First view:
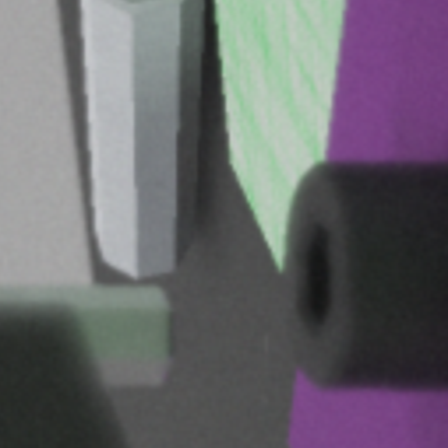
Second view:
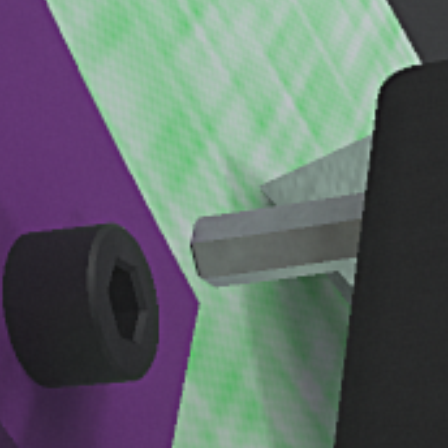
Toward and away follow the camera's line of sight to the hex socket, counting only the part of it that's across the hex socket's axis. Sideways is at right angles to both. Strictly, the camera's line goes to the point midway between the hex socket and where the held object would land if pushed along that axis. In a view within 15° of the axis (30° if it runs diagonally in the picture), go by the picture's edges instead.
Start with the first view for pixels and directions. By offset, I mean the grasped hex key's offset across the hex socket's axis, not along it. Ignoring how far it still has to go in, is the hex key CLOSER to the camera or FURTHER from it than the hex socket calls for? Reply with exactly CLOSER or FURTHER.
FURTHER
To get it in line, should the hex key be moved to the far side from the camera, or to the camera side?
To the camera side, 1.9 mm.
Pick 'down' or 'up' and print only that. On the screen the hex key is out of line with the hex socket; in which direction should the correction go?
up
